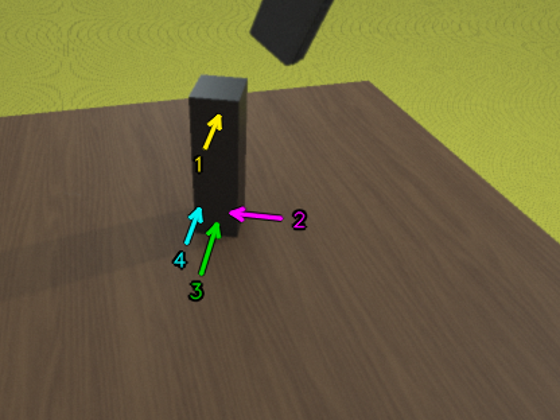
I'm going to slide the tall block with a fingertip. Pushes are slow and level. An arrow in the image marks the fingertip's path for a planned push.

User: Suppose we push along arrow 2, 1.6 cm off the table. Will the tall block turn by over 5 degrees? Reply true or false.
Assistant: true

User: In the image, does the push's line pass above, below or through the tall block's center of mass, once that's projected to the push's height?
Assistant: Below it

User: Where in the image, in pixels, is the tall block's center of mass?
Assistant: (220, 159)

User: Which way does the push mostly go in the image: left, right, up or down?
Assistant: left
